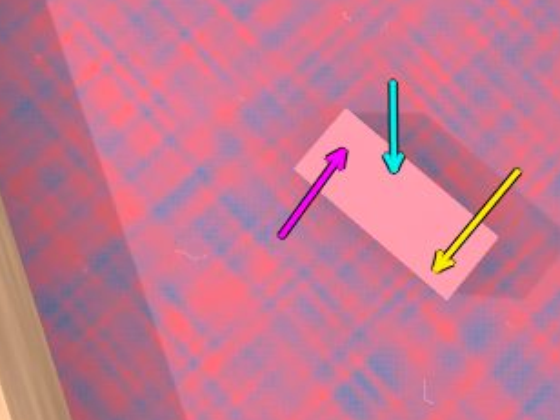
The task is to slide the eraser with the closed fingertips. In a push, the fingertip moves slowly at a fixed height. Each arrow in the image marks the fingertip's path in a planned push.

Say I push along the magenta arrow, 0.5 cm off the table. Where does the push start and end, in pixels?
From [281, 235] to [343, 151]

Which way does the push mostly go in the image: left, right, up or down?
up

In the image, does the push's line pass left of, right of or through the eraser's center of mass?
Left of it

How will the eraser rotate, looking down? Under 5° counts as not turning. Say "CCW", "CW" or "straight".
CW
